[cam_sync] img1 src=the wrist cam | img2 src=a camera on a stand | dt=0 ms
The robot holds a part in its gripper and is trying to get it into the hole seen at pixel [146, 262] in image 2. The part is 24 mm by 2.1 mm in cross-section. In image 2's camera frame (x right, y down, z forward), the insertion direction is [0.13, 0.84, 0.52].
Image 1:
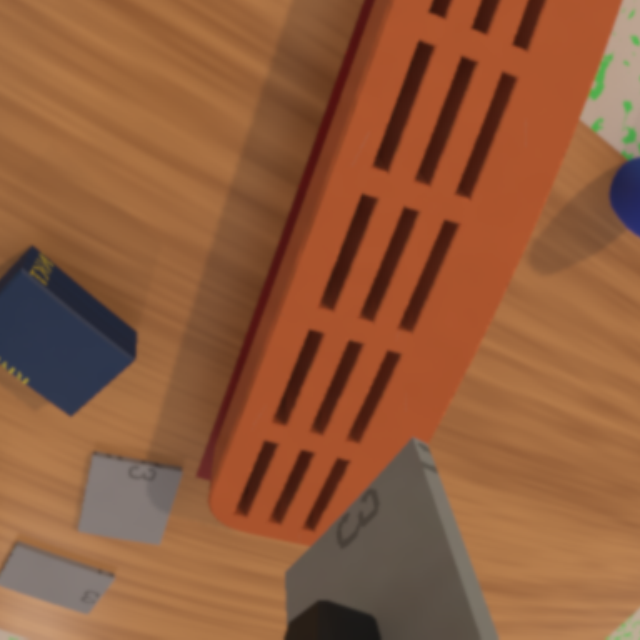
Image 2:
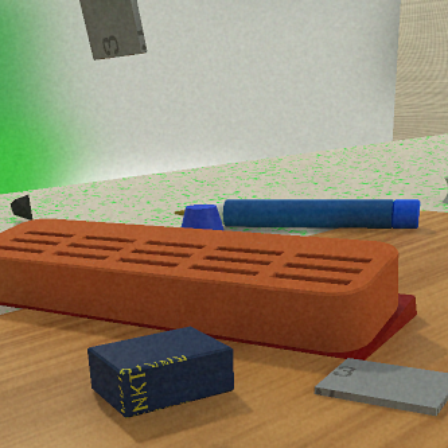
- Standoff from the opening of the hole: 6.5 cm
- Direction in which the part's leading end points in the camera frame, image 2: [0.18, 0.85, 0.49]
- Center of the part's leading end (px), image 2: (119,56)
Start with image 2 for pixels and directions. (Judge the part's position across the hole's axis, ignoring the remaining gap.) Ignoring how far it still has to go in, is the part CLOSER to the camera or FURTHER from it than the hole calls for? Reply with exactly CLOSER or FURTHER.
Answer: CLOSER
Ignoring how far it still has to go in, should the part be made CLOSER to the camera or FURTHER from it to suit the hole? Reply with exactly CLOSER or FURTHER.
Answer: FURTHER
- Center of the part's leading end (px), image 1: (352,513)
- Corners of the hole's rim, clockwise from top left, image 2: (115,260), (120,257), (179,263), (174,266)
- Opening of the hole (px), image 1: (347,254)
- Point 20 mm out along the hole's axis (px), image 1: (357,300)
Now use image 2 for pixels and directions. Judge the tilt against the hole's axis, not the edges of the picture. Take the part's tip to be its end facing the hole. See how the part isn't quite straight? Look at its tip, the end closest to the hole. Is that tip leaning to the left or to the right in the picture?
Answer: Right
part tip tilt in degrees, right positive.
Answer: 3
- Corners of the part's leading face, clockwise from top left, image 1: (412,435), (427,443), (299,577), (284,571)
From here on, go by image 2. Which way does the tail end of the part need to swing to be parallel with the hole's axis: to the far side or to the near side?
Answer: Near side
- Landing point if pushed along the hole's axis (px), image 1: (322,277)
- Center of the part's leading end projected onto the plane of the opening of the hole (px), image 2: (156,266)
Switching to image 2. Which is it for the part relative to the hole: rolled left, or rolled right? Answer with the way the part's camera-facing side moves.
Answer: Left
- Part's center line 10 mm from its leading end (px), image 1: (363,575)
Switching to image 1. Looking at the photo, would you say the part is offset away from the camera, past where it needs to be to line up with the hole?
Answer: Yes
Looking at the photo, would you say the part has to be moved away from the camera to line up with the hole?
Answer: No
